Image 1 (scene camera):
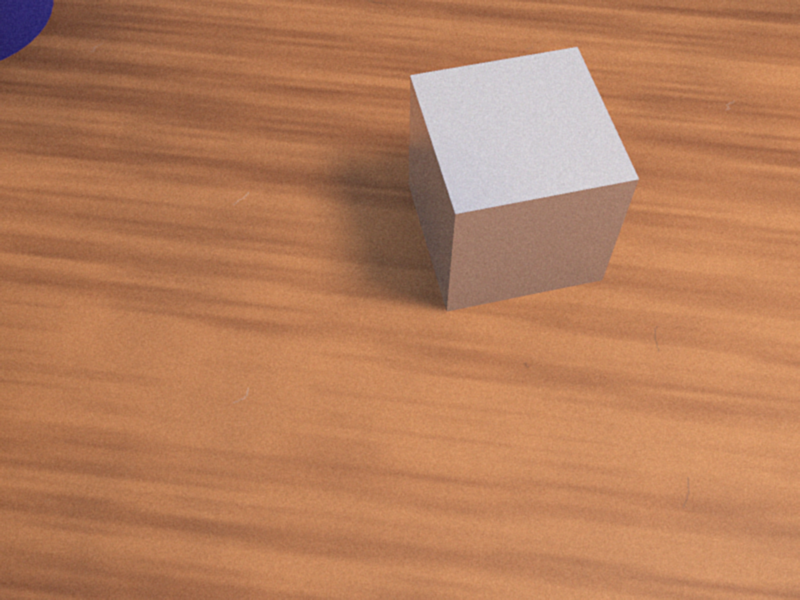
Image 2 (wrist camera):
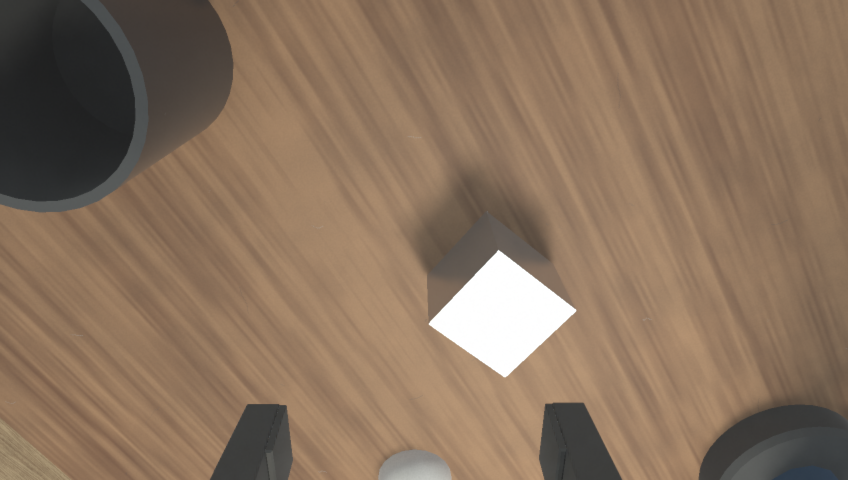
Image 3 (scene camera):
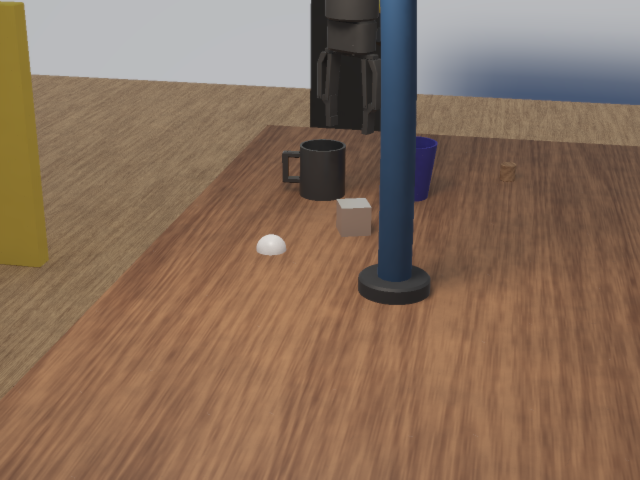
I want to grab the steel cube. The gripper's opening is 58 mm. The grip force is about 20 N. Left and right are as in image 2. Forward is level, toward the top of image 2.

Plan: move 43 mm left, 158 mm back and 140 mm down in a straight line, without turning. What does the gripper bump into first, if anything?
The dome
